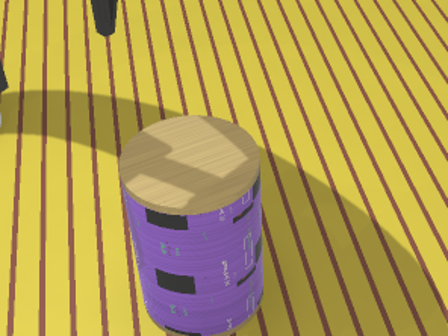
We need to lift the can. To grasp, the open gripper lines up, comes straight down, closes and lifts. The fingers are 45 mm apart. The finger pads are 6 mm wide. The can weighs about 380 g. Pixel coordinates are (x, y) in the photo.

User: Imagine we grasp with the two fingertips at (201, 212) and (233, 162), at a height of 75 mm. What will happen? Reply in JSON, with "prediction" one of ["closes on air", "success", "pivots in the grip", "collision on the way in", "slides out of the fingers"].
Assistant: {"prediction": "collision on the way in"}
